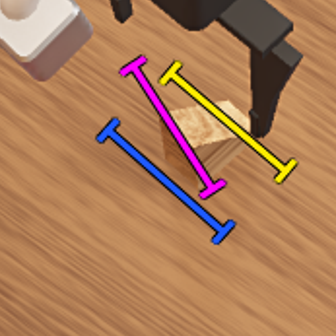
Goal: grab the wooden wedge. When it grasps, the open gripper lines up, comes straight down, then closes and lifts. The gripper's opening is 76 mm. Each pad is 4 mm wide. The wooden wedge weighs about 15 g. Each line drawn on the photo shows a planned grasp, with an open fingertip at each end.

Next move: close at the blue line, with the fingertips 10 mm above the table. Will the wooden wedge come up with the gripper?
No
